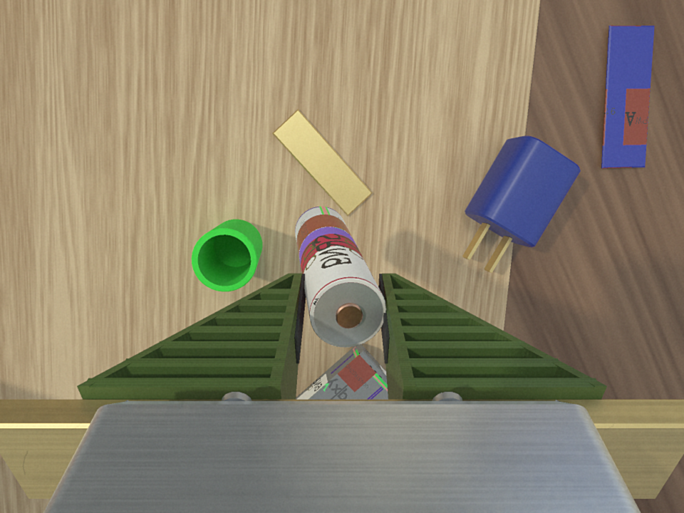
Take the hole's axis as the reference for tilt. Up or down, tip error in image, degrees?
Up 12°
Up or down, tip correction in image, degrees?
Down 12°
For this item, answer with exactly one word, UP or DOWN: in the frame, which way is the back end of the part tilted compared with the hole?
DOWN
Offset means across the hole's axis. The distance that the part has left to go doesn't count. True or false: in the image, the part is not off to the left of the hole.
True
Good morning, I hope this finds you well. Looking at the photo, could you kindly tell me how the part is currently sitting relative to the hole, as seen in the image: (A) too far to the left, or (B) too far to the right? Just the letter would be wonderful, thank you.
B
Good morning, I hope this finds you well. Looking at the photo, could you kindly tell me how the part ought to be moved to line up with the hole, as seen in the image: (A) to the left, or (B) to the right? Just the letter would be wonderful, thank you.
A
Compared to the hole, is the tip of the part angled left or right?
Left.
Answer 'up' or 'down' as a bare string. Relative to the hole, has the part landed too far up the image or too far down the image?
up
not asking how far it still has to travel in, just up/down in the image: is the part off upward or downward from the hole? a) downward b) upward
b
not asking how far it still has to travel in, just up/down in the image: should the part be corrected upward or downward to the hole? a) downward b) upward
a
